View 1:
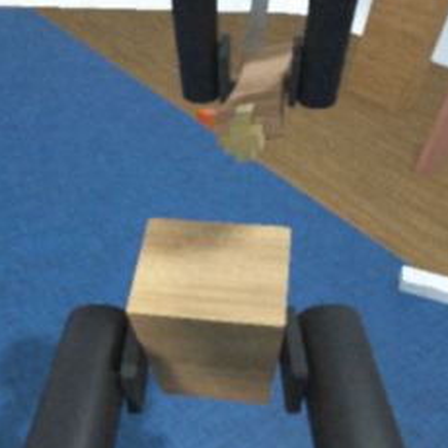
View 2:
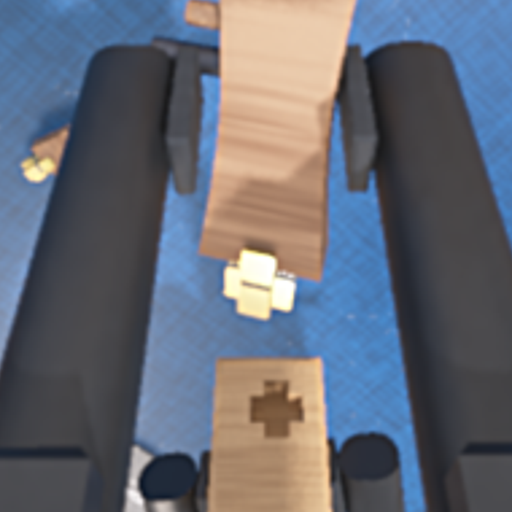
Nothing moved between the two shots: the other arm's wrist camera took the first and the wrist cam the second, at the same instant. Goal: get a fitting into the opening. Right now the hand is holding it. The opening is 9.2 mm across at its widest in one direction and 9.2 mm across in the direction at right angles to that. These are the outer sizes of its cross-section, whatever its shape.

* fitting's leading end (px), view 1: (241, 144)
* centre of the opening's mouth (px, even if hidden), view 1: (231, 299)
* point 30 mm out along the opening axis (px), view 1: (246, 175)
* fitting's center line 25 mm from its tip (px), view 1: (258, 97)
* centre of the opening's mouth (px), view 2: (276, 408)
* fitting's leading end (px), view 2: (260, 291)
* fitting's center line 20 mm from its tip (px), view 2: (272, 172)
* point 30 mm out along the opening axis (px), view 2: (276, 329)
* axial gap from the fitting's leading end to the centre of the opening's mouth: 0.0398 m
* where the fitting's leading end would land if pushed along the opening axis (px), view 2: (264, 404)
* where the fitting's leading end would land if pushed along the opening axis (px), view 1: (219, 299)
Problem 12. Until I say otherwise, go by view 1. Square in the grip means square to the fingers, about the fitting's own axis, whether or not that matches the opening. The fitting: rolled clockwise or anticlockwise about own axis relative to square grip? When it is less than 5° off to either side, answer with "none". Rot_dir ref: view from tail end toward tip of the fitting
clockwise
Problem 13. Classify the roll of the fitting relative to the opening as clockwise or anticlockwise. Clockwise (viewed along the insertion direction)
clockwise
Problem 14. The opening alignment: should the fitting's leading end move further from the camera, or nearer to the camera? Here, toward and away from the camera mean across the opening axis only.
nearer
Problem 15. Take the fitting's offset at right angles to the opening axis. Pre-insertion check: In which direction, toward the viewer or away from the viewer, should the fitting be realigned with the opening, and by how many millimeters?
Toward the viewer, 0.8 mm
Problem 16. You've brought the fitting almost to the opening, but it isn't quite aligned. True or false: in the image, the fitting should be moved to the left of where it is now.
False
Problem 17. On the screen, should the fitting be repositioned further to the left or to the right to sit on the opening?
It should be repositioned further to the right.
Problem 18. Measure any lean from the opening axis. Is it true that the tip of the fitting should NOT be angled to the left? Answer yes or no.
yes
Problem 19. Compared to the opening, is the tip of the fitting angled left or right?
Left.
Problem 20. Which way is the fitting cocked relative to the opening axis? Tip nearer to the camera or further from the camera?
nearer
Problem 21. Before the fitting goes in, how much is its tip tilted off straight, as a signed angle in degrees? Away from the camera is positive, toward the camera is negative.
-14°
